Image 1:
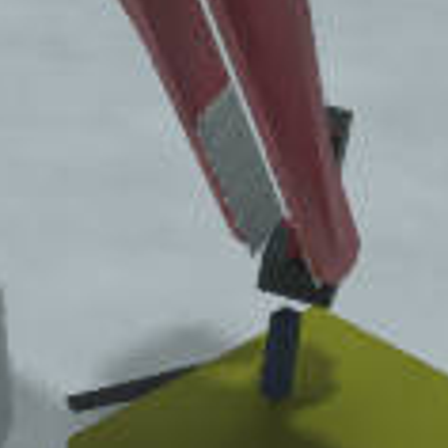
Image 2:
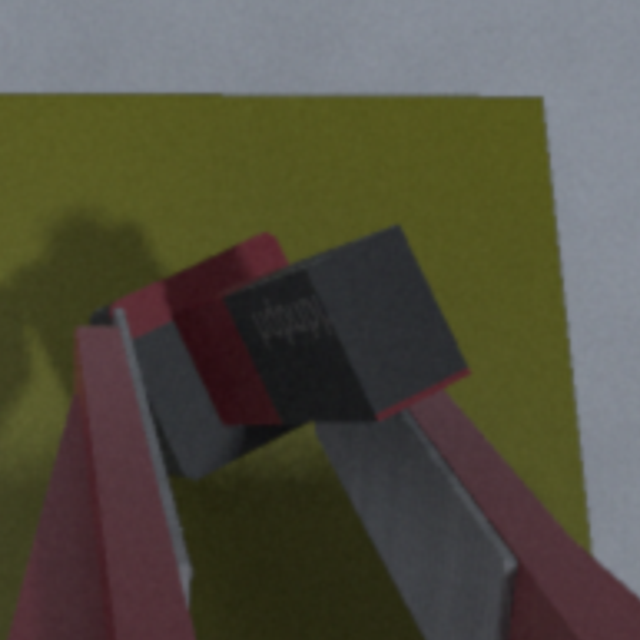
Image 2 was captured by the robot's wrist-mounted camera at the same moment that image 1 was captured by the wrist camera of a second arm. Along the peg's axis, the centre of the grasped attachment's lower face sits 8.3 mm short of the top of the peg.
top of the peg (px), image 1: (286, 311)
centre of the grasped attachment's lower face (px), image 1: (301, 278)
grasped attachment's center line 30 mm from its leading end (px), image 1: (324, 158)
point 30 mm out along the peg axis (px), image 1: (305, 183)
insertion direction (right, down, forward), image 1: [-0.13, 0.87, 0.47]
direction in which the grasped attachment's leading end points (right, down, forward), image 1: [-0.15, 0.79, 0.59]
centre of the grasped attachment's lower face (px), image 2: (201, 359)
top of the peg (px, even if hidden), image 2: (169, 388)
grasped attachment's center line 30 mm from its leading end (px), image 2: (331, 333)
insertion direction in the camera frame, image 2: [-0.05, 0.22, 0.97]
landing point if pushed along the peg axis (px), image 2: (185, 373)
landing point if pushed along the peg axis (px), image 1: (296, 312)

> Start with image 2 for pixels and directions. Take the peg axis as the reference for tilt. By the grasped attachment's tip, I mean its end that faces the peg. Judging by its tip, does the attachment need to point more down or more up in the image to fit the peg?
down

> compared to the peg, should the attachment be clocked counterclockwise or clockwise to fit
clockwise

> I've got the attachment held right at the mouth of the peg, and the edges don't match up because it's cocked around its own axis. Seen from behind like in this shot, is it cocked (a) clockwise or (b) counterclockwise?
b

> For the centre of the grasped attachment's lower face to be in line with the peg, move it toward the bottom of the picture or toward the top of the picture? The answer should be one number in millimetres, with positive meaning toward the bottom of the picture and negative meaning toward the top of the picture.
+1

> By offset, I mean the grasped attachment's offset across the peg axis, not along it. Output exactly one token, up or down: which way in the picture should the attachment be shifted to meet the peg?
down

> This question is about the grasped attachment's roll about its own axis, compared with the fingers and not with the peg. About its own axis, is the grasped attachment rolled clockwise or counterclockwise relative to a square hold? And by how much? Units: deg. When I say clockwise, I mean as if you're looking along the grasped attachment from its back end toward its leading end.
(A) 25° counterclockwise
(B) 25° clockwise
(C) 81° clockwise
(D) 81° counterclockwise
A

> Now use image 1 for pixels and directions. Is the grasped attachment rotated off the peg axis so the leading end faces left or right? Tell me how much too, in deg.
left, 1°
